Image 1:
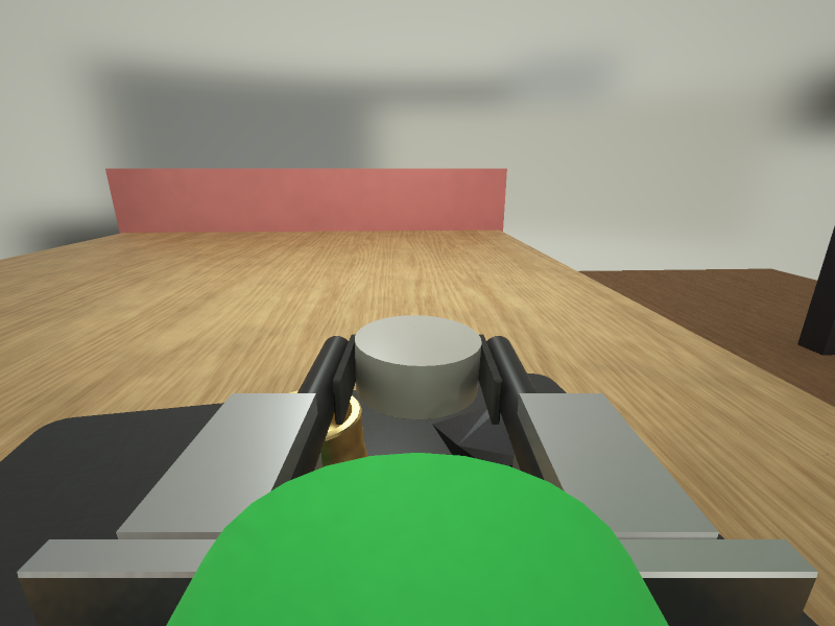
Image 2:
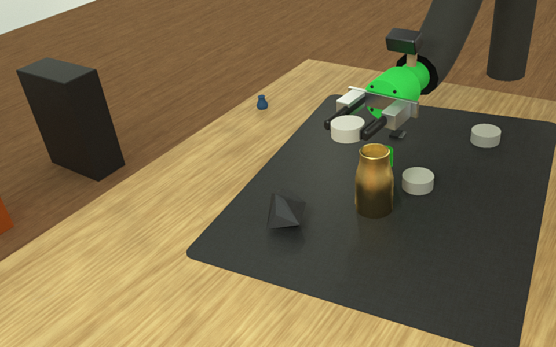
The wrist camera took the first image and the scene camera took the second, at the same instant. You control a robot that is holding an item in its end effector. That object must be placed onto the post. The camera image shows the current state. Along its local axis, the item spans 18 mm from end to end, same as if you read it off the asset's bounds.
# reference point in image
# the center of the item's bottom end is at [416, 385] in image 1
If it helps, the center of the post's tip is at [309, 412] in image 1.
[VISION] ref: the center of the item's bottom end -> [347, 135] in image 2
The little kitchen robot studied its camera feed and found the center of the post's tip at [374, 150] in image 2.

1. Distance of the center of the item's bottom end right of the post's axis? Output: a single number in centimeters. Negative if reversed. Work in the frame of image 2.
-3.2

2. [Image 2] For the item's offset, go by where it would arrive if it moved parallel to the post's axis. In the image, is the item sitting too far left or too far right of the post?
Left

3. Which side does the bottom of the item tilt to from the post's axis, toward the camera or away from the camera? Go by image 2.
Toward

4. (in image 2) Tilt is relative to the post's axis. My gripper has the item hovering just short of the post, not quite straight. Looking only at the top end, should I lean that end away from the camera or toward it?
Toward the camera.

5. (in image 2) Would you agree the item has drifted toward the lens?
No

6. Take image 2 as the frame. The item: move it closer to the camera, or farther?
Closer

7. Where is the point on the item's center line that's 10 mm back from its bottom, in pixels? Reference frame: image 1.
[417, 359]

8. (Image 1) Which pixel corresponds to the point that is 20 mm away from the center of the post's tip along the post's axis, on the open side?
[304, 360]

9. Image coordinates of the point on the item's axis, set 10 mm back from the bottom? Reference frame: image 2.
[347, 128]

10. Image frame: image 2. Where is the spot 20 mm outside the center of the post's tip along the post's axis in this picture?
[374, 136]

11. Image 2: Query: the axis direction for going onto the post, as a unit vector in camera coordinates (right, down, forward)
[0.10, 0.83, 0.56]

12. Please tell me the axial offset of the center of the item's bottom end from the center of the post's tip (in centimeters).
1.1

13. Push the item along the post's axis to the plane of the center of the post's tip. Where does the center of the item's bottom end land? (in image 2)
[348, 142]

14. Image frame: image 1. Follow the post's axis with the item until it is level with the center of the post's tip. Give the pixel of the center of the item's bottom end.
[416, 412]

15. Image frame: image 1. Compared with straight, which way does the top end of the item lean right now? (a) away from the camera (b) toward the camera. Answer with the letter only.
b

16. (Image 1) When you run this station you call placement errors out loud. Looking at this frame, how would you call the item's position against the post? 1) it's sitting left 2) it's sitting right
2

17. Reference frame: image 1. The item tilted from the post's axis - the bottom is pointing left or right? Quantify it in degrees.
1° left
